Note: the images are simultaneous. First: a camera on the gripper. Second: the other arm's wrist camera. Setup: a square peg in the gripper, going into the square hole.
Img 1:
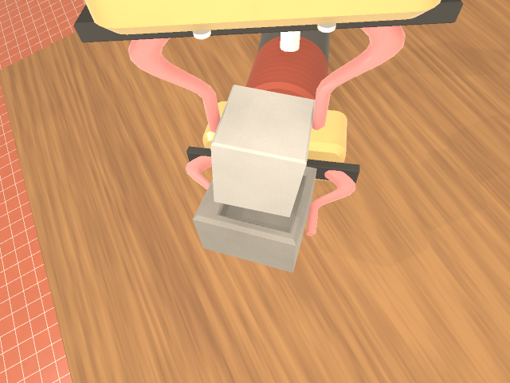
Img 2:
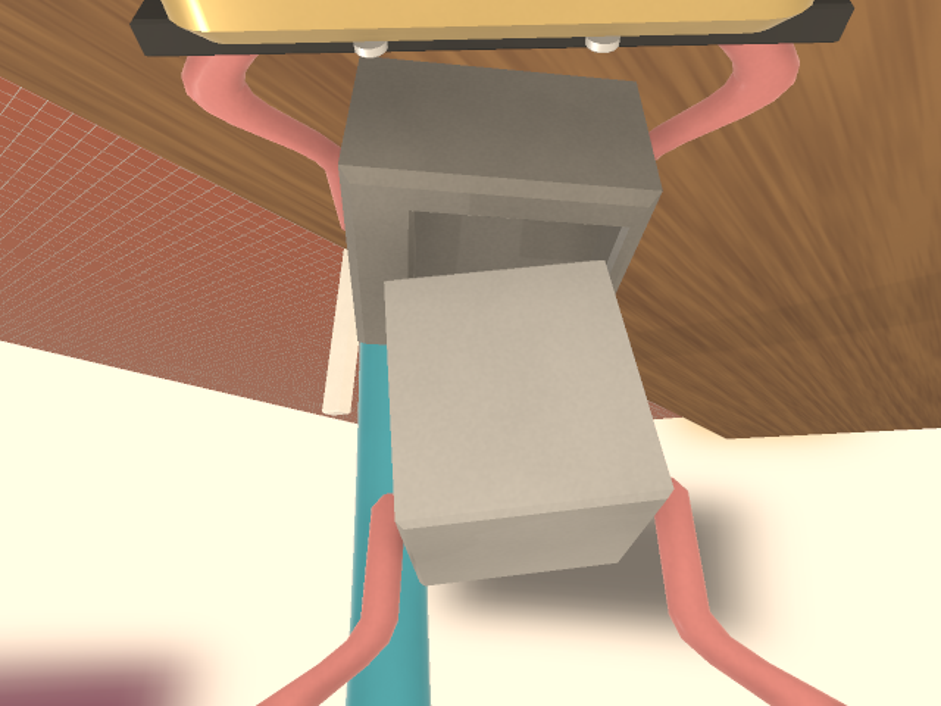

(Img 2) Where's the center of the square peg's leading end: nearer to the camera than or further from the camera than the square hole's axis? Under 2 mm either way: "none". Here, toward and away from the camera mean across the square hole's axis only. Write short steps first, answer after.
Img 2: leading end at (492, 329), square hole at (505, 290)
Img 1: leading end at (258, 180), square hole at (264, 193)
Let g be the gap along the axis, d the offset away from img 2's camera, and s the offset to the right in img 2
s ≈ -2.5 mm
In img 2 it looks 7.2 mm out along the axis: 0.77 g + 0.64 d + 0.01 s = 7.2
In img 1 it looks 6.7 mm out along the axis: 0.6 g - 0.79 d - 0.14 s = 6.7
Solving: g = 9.8 mm, d = -0.6 mm
=> none

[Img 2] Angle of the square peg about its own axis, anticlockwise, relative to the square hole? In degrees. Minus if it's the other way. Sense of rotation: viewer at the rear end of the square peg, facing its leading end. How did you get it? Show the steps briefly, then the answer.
Across its leading end, its midline runs from (401, 338) to (582, 320)
Matched to the square hole, that would run from (401, 332) to (580, 325)
So it's rolled about 6° anticlockwise
=> 6

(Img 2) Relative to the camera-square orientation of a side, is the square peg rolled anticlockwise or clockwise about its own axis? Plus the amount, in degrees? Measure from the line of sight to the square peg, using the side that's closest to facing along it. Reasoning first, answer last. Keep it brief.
Across its leading end, its midline runs from (401, 338) to (582, 320)
Square to the camera, that would run from (403, 343) to (583, 314)
So it's rolled about 6° clockwise
=> 6° clockwise

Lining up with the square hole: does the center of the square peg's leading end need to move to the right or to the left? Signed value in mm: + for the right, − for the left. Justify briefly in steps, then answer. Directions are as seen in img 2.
Leading end at (492, 329), square hole at (505, 290)
Gap along the axis ≈ 9.9 mm
Pushed straight in, it lands at (492, 288)
Its miss has a component of 12.6 px to the left
Scale that way ≈ 5.11 px/mm
Offset = 12.6 / 5.11 = 2.5 mm
=> 2.5

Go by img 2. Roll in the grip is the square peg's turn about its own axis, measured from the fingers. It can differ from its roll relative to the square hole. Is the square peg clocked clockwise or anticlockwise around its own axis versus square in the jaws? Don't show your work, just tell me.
Clockwise

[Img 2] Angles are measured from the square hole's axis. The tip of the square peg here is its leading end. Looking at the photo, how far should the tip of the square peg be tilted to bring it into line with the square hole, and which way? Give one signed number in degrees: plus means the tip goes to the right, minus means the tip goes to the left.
7°
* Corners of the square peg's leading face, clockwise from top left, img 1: (233, 148), (296, 161), (287, 216), (216, 201)
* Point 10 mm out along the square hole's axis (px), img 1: (263, 181)
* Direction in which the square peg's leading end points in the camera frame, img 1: [-0.07, 0.56, 0.82]
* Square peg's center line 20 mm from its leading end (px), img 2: (508, 426)
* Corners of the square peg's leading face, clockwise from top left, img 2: (390, 280), (597, 260), (571, 366), (411, 383)
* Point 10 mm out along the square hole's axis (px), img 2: (506, 331)
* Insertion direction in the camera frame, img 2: [0.01, -0.83, 0.55]
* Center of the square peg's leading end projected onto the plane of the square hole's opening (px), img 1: (259, 192)

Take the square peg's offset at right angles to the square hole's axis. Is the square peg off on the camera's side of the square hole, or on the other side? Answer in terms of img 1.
the other side
